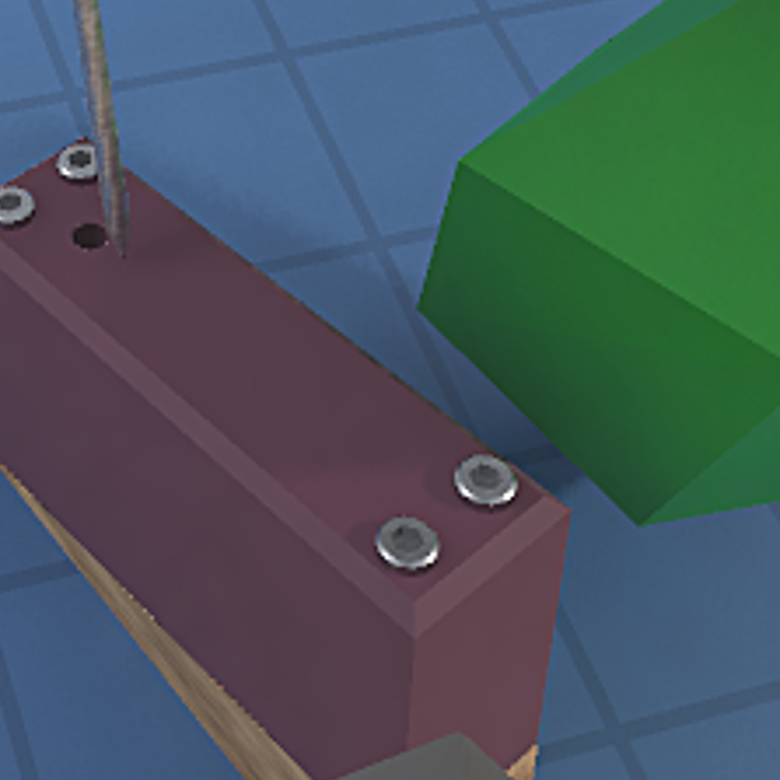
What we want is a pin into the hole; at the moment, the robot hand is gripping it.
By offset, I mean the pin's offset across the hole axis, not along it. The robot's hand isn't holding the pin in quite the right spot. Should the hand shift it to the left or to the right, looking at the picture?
It should shift it to the left.
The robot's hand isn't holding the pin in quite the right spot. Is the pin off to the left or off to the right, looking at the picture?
It's off to the right.
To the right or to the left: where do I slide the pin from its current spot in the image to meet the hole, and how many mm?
To the left, 3.1 mm
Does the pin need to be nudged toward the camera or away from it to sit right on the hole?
Away from it
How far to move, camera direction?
3.9 mm away from the camera.
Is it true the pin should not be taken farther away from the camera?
No
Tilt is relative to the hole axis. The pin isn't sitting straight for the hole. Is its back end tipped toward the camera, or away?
Away
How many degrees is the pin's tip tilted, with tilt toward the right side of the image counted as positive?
3.2°
